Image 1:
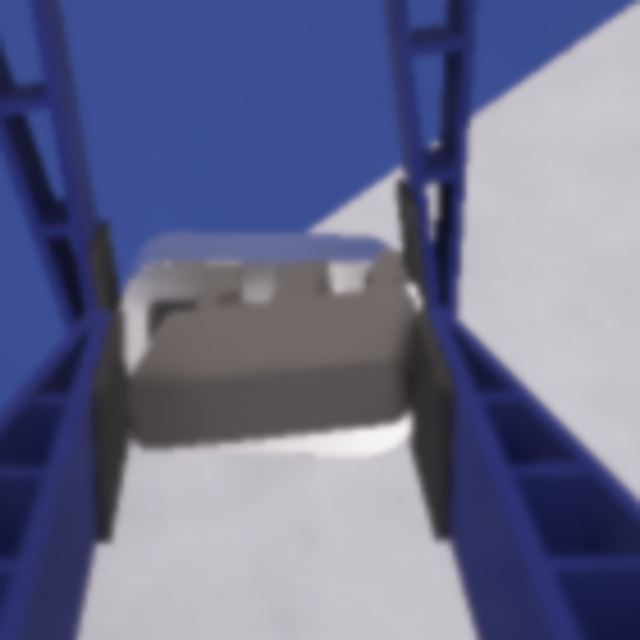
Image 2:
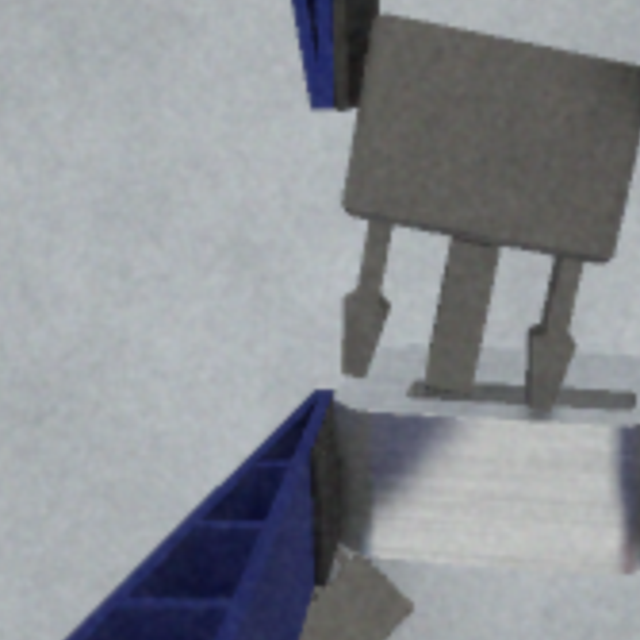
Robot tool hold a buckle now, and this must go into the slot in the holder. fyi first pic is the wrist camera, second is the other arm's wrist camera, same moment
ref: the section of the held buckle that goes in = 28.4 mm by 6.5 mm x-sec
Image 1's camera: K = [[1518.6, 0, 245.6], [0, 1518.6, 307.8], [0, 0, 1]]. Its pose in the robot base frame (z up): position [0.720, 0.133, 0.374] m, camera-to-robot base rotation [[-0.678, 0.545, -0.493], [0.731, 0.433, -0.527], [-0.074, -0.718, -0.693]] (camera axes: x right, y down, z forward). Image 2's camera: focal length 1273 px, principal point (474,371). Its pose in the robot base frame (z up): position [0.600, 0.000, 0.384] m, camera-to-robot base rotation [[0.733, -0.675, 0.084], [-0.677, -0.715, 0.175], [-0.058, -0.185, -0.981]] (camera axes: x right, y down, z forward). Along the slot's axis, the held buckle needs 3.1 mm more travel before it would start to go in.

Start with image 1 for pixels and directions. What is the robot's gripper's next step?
Tilt the buckle's back end 10° right and 6° up in the image, pivoting on its leading end. Roll it 11° clockwise, as seen from its back end. Move the buckle 8.3 mm left and 7.0 mm down in the image. Then push it straight in.
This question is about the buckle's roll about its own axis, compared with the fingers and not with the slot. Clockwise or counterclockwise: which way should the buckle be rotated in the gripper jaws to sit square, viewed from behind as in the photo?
Clockwise
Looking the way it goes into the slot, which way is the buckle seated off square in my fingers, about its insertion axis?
Counterclockwise
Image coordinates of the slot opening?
(251,325)
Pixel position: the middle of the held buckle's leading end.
(311,282)
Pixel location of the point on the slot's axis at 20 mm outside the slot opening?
(252,367)
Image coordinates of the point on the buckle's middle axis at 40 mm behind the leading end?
(263,399)
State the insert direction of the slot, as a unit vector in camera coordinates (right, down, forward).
[0.00, -0.25, 0.97]
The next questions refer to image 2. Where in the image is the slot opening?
(520,394)
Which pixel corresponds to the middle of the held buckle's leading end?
(446,386)
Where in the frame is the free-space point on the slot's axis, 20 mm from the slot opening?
(522,239)
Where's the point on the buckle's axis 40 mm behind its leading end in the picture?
(512,53)
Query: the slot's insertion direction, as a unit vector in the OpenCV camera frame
[0.00, 0.95, 0.32]
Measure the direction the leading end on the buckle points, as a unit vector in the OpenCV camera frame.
[-0.19, 0.95, 0.24]
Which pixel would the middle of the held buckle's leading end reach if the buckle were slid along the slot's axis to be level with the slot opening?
(447,410)
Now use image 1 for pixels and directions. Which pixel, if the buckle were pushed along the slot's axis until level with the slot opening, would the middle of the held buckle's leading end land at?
(310,277)
